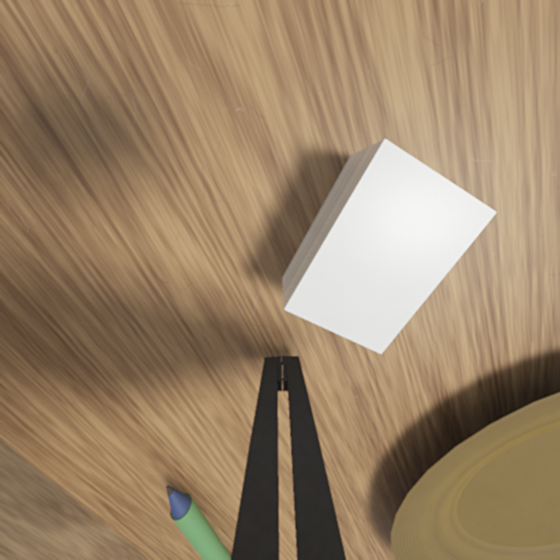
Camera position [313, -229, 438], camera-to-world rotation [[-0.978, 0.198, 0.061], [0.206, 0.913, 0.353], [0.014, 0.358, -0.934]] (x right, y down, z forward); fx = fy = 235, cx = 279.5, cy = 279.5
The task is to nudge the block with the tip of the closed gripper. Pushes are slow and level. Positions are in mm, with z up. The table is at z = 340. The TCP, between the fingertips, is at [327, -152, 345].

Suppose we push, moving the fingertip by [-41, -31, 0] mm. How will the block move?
It slides, and turns counterclockwise by about 25° (seen from above).

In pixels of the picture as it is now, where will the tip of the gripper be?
[360, 287]
